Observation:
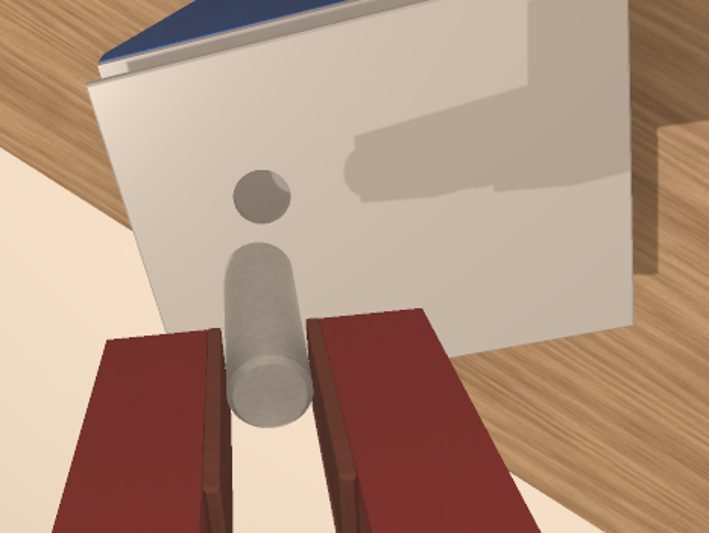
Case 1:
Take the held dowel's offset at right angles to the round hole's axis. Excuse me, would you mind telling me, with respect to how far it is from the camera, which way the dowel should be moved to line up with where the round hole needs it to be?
Farther from the camera
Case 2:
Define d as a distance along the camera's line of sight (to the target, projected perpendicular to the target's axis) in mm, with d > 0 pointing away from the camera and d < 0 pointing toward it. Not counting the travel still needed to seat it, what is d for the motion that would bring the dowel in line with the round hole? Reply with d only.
3.3
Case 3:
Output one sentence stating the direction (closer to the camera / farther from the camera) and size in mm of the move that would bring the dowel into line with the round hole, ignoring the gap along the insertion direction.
Move it 3.3 mm farther from the camera.
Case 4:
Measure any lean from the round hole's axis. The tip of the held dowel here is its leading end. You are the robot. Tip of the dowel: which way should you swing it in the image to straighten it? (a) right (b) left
a
